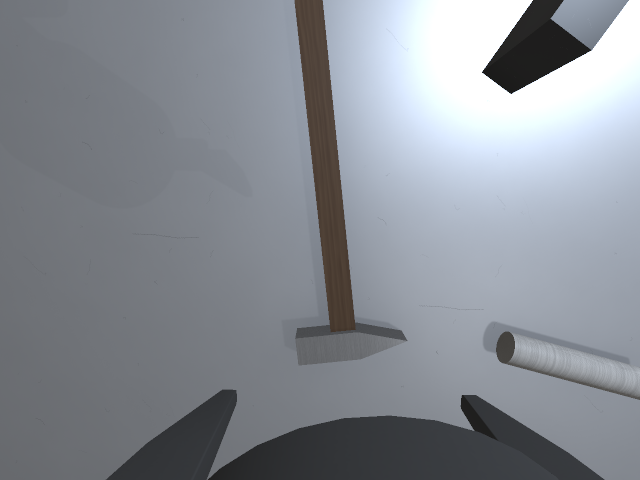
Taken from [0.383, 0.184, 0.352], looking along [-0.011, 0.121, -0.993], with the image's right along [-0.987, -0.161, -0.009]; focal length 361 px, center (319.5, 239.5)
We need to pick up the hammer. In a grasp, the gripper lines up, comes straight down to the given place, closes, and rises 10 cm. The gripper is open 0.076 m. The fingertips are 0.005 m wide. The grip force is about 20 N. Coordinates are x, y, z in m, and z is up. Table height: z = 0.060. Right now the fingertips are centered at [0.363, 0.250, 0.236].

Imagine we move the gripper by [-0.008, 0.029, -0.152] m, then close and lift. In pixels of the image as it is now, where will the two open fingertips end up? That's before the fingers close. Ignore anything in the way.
[289, 323] and [388, 325]

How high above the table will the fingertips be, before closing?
0.024 m

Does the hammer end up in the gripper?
No.

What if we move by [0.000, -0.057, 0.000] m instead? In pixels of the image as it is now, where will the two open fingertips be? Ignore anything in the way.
[260, 231] and [498, 236]

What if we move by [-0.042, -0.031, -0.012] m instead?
[370, 317] and [580, 321]

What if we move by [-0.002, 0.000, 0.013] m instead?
[231, 420] and [482, 426]

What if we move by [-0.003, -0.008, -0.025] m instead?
[261, 344] and [449, 348]
